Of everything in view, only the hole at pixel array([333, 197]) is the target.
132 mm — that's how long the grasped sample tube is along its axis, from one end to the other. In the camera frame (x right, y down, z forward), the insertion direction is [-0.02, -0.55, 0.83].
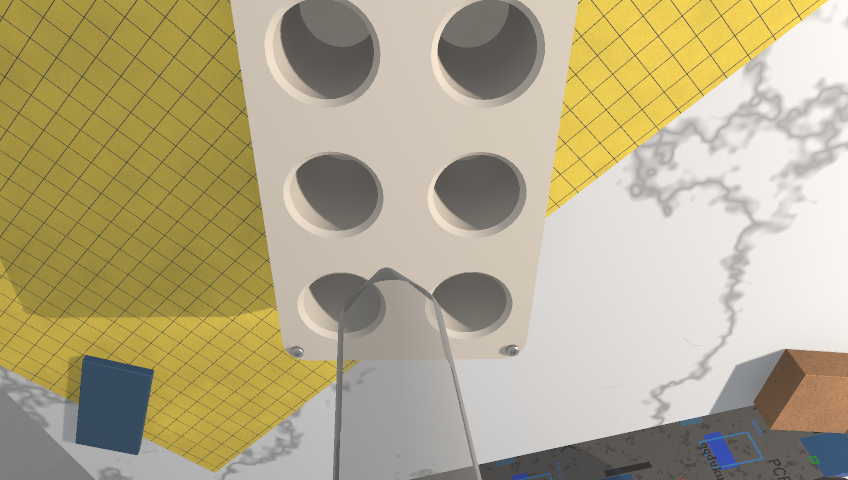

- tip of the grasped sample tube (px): [386, 277]
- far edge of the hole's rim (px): [330, 233]
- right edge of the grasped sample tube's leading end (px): [397, 278]
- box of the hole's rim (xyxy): [289, 157, 377, 233]
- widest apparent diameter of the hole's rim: 89 px
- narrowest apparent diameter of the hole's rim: 75 px
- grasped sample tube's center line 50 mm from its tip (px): [398, 395]
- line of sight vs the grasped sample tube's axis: 30.4°
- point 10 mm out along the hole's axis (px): [330, 212]
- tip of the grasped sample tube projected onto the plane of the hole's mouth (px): [389, 201]
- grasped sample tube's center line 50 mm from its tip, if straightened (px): [381, 417]

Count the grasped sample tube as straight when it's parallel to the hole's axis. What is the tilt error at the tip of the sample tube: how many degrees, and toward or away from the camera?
7.6° away from the camera

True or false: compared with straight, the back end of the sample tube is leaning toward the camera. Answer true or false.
true

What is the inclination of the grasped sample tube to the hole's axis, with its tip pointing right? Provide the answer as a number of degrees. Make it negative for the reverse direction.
-3.2

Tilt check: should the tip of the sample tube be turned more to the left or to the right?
right

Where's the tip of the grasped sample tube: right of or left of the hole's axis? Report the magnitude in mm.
right, 19.1 mm

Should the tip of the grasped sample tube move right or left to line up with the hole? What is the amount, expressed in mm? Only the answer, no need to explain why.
left, 19.1 mm
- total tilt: 8.2°
